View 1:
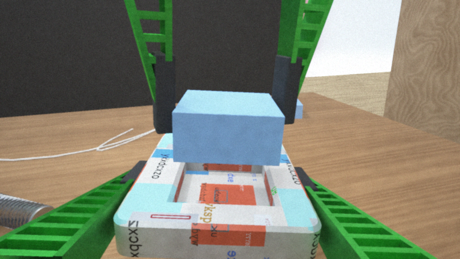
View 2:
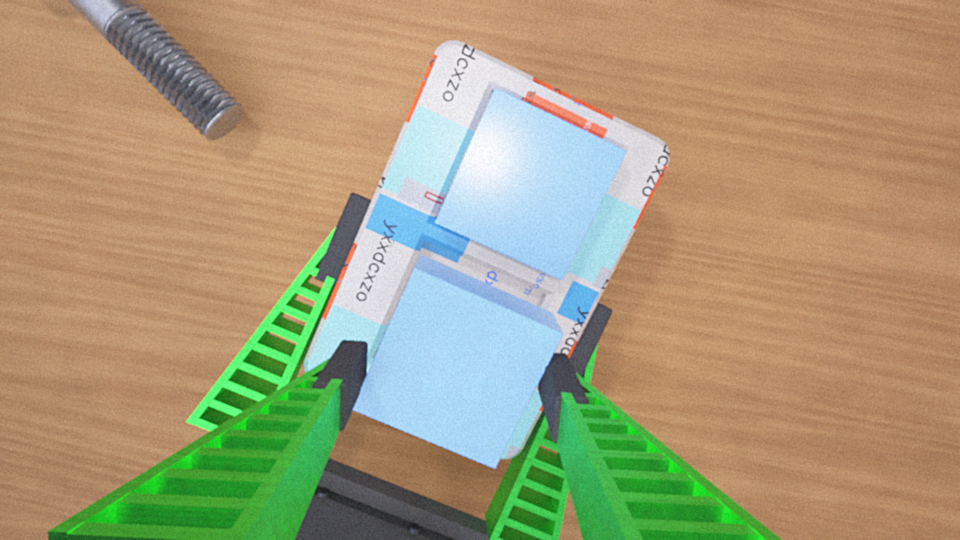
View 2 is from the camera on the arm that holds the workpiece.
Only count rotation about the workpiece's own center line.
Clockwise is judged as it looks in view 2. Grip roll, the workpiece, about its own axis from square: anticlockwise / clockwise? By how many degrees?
21° clockwise

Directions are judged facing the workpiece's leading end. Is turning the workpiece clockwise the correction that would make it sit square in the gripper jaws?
yes

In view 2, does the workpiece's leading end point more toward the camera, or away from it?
away
